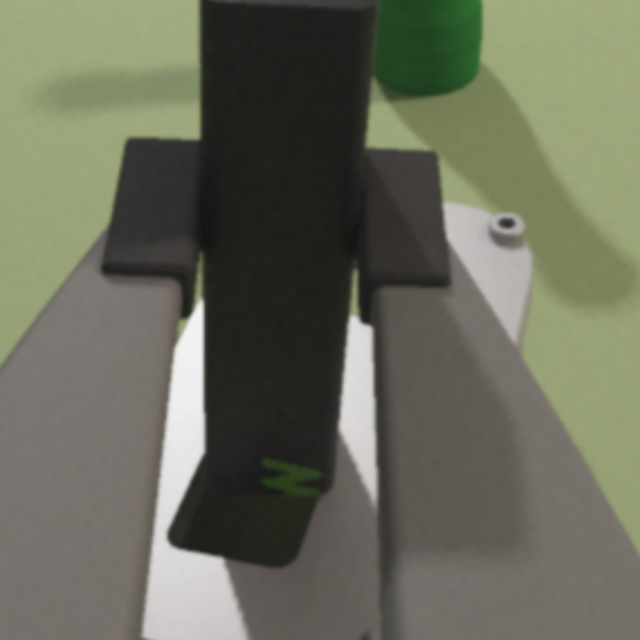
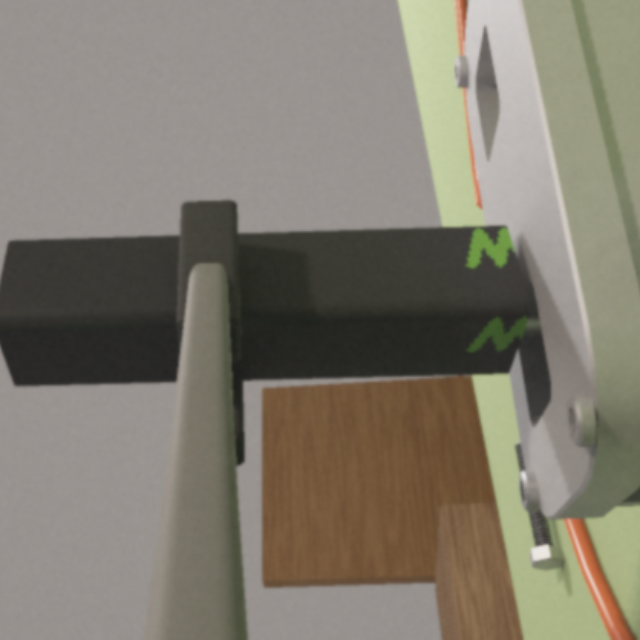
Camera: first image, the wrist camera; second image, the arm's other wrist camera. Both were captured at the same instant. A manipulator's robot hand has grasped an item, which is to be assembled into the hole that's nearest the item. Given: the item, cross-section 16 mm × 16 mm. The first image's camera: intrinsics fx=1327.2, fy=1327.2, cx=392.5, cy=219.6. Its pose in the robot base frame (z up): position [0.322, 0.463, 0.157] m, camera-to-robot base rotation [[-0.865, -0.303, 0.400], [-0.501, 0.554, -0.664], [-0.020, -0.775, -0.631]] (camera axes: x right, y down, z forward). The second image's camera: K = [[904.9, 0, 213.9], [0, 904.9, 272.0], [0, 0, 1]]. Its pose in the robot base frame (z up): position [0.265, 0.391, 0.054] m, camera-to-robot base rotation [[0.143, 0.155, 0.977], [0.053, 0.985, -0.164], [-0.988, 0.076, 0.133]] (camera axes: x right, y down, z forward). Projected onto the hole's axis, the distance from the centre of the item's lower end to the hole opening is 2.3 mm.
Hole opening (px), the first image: (247, 504)
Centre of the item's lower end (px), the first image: (270, 442)
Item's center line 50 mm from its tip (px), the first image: (284, 120)
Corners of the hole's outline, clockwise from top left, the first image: (206, 443), (330, 464), (292, 572), (159, 546)
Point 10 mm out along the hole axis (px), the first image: (239, 449)
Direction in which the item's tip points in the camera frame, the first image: [-0.09, 0.75, 0.65]
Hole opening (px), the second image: (532, 356)
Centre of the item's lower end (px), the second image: (505, 299)
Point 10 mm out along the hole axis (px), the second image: (455, 360)
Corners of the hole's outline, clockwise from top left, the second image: (531, 274), (553, 396), (532, 432), (513, 322)
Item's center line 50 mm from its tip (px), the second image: (143, 309)
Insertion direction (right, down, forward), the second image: [0.99, -0.08, -0.13]
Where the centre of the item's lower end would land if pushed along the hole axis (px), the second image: (522, 298)
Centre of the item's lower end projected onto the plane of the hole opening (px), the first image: (272, 454)
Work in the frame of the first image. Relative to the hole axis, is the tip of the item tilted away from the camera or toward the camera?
Away
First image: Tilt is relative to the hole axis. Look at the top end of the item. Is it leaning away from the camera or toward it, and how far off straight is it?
Toward the camera, 2.6 degrees
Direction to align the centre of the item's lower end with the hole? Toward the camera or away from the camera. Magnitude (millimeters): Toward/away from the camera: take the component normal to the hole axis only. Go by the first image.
Toward, 7 mm
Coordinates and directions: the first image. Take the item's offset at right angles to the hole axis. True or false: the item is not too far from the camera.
False
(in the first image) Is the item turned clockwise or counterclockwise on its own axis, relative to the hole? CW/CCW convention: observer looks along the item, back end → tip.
Counterclockwise
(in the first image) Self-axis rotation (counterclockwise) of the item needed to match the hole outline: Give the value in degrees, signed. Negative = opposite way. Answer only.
-15.7
